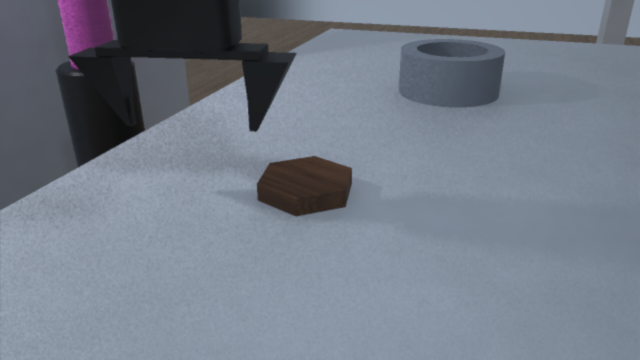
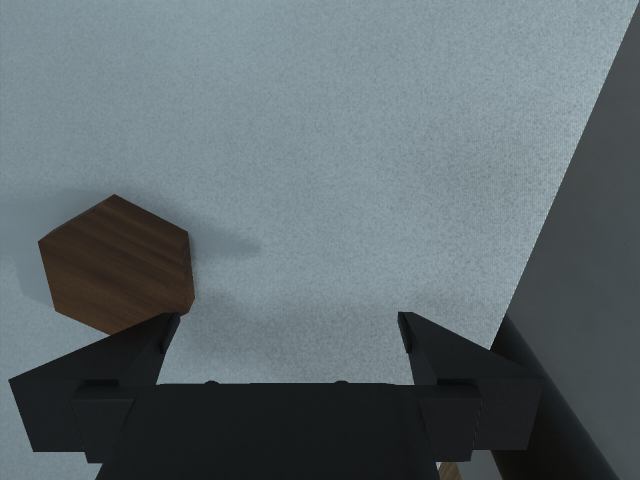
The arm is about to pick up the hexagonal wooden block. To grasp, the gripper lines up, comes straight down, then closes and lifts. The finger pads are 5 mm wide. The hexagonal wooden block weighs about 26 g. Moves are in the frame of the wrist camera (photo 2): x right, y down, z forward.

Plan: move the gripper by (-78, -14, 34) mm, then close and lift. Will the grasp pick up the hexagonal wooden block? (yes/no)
yes

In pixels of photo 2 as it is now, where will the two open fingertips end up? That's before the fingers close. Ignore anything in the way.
(32, 274) and (215, 274)
